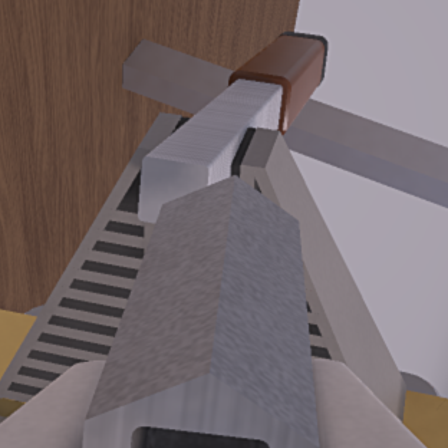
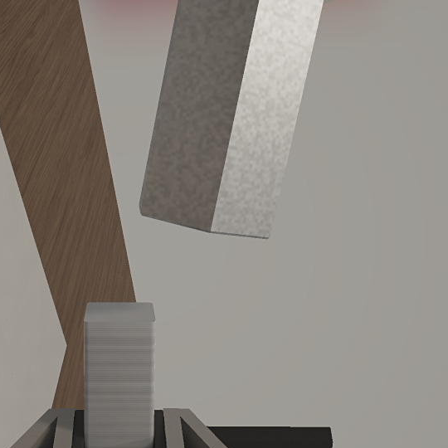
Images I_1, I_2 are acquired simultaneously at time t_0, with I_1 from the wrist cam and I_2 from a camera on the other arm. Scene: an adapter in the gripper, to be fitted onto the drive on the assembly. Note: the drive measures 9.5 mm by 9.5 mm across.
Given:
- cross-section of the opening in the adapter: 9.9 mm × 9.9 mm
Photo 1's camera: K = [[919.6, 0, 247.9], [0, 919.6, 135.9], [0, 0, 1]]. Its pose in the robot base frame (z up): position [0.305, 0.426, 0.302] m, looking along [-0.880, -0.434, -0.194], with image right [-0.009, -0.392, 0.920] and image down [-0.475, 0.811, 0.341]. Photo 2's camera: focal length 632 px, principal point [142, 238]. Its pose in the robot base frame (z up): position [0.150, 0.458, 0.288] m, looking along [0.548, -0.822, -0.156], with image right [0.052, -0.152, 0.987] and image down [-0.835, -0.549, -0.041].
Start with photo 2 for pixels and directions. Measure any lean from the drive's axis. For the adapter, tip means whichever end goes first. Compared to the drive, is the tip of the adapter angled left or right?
Left.
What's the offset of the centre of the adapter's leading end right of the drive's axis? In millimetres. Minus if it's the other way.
11
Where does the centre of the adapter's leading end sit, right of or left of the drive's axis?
right
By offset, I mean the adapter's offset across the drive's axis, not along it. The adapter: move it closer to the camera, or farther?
Farther
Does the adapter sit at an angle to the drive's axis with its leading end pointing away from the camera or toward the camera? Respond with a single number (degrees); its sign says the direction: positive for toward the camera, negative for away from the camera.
1
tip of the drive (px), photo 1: [172, 193]
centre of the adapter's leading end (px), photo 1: [226, 248]
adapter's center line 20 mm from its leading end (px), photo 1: [217, 319]
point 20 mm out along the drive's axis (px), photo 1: [125, 243]
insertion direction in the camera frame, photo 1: [0.20, -0.23, 0.95]
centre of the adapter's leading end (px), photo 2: [200, 222]
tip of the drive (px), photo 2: [119, 311]
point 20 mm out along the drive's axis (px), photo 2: [121, 166]
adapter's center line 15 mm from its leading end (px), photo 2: [223, 110]
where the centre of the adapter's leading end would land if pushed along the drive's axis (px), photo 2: [197, 314]
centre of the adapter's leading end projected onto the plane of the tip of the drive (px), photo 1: [247, 216]
